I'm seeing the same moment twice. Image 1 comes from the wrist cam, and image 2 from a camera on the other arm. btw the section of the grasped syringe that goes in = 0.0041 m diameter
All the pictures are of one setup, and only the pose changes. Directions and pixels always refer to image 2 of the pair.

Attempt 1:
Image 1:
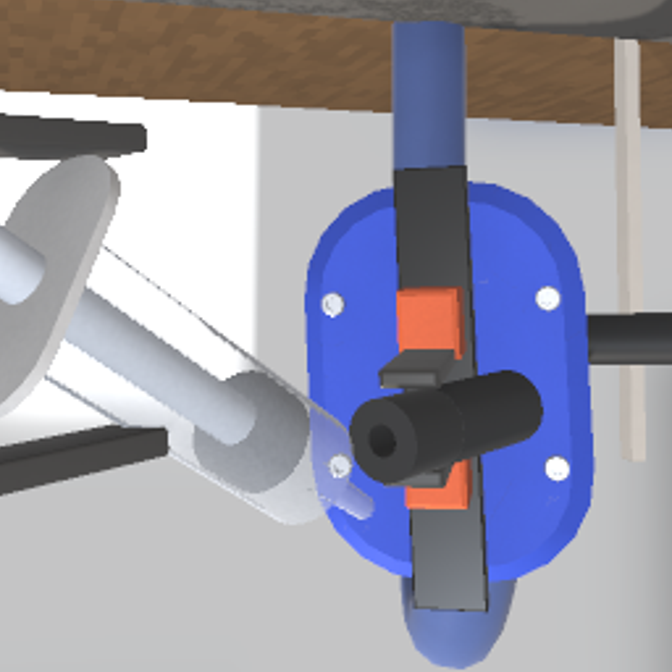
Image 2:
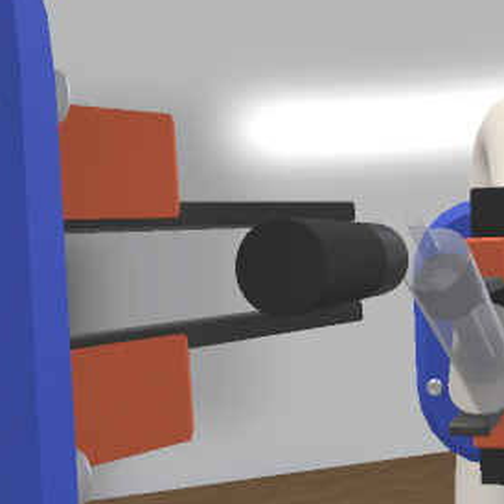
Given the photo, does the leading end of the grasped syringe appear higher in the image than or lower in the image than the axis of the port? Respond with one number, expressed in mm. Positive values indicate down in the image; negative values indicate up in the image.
-7.3
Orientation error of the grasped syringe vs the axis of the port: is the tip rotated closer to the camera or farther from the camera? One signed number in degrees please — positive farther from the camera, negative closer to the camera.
4
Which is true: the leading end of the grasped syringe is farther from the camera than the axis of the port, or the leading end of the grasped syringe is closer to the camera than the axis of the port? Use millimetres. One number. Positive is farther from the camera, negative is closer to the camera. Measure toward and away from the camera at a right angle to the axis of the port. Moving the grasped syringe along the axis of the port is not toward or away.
-4.3
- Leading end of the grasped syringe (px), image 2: (414, 219)

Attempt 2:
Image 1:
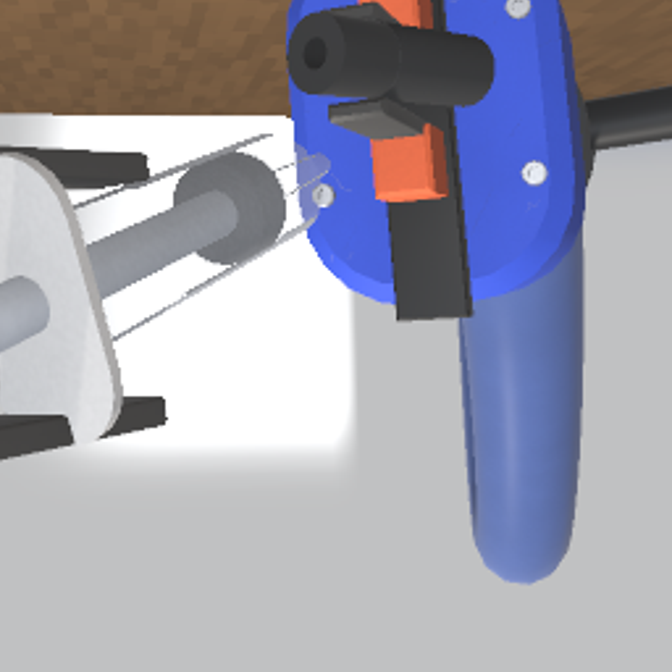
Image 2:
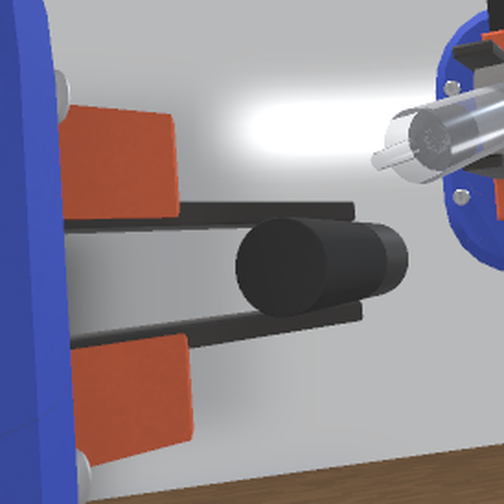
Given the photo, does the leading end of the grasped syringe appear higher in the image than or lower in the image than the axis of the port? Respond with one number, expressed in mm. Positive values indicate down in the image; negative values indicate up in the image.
-17.3
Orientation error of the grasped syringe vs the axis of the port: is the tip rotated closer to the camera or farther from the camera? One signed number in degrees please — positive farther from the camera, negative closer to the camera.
12
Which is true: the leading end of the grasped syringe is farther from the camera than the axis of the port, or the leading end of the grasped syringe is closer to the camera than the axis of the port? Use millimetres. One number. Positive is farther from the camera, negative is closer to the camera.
2.2
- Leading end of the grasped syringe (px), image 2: (378, 161)

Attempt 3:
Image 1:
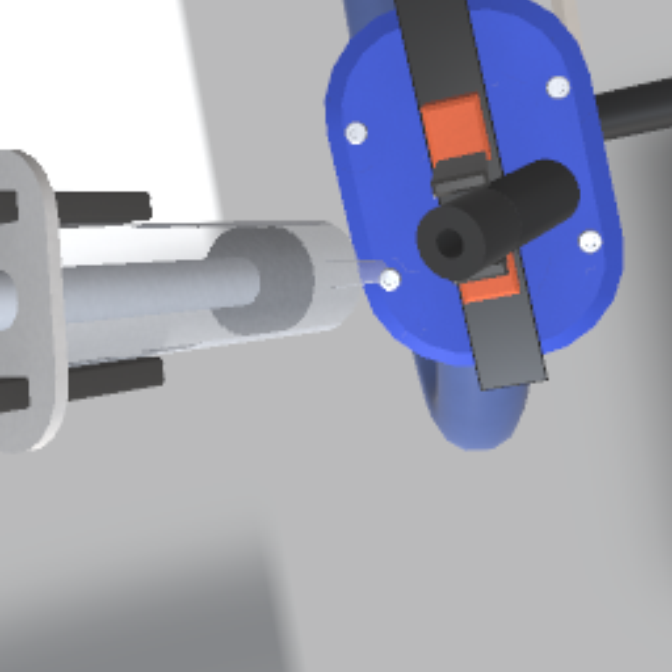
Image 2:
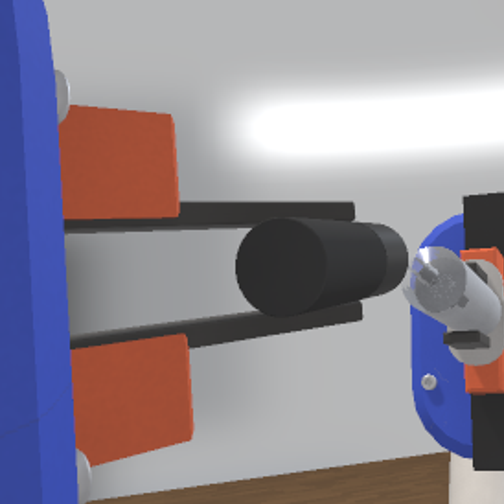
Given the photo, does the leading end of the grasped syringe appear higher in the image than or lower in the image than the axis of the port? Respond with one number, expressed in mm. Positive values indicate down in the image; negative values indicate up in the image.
2.0
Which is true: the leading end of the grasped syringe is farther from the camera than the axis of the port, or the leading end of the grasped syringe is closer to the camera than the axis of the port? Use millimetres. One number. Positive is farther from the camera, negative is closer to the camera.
-1.4
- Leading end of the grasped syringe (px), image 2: (416, 265)
